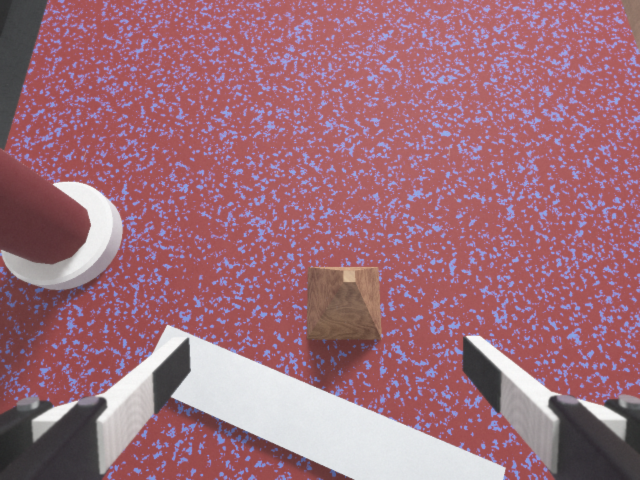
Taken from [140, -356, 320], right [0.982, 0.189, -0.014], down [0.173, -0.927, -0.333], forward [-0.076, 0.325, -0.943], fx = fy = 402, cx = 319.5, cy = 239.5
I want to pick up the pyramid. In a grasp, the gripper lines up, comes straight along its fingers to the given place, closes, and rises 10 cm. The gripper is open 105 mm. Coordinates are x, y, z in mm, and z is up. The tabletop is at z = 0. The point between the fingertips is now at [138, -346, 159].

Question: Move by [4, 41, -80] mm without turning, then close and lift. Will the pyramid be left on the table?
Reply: Yes

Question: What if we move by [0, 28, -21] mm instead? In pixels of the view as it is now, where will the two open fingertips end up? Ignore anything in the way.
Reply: [222, 295] and [452, 294]

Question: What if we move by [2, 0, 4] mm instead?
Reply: [192, 355] and [472, 353]
